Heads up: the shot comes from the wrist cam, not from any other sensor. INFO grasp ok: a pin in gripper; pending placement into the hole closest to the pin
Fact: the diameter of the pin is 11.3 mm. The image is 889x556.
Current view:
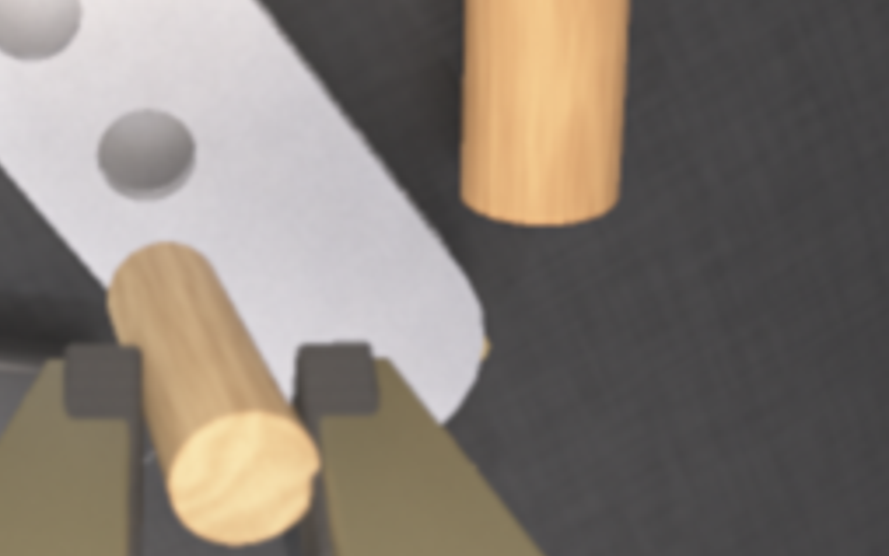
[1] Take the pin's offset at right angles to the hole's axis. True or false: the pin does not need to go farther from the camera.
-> True
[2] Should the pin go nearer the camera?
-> Yes
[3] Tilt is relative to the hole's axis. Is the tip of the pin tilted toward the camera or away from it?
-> away
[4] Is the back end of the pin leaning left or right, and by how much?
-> Right, 6°
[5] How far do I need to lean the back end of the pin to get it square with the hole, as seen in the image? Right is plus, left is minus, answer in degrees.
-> -6°
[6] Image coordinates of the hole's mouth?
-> (146, 155)
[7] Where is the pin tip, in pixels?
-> (164, 294)
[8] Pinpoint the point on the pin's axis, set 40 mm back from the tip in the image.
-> (245, 479)
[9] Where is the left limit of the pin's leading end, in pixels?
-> (108, 304)
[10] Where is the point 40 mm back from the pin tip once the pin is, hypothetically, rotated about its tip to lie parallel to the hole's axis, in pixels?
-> (198, 524)
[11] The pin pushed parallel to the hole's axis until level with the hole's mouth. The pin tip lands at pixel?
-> (146, 173)
